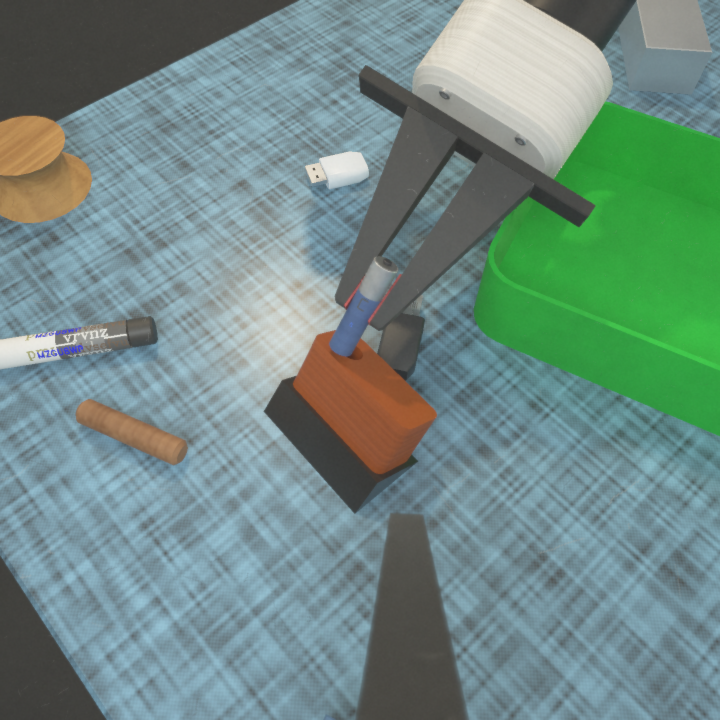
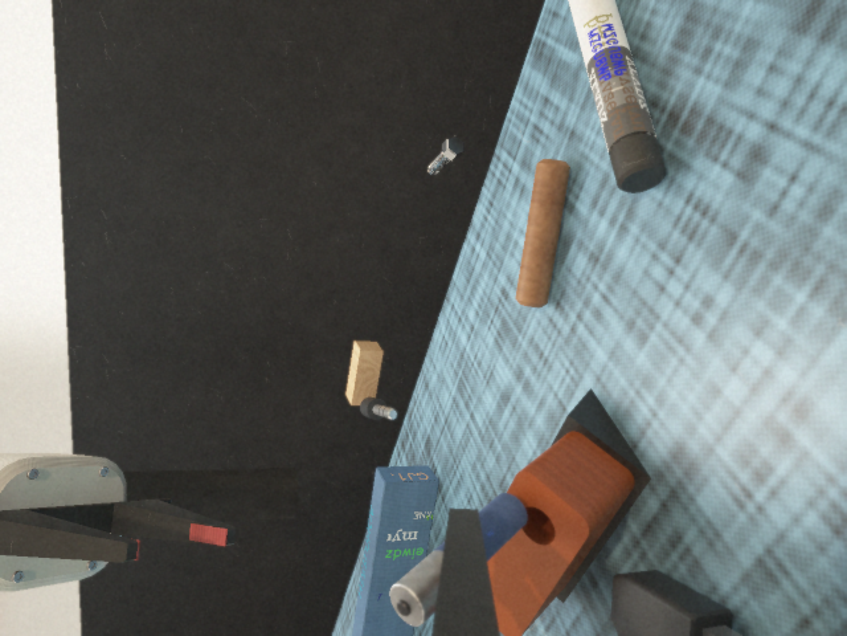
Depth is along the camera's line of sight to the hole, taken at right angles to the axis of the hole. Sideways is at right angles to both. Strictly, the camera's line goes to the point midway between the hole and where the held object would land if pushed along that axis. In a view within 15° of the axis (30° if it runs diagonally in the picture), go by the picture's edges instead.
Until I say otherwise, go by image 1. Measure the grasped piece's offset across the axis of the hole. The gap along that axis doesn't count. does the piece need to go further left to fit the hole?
no
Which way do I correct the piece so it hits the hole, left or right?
right
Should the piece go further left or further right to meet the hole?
right
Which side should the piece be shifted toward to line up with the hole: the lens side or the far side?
the far side
